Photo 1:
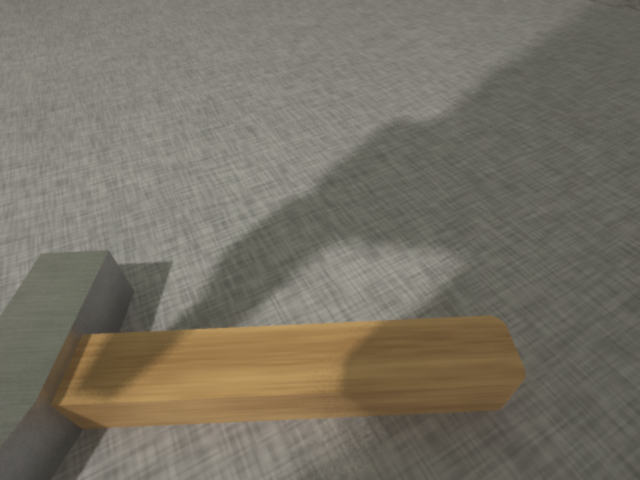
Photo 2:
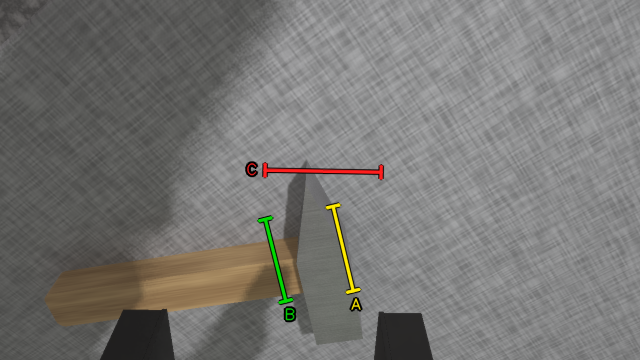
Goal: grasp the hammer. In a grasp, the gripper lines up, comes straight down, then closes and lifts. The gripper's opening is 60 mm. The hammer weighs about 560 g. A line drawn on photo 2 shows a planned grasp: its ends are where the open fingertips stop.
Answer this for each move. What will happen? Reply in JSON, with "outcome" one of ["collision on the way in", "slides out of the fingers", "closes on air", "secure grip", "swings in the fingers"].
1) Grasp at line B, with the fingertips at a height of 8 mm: {"outcome": "secure grip"}
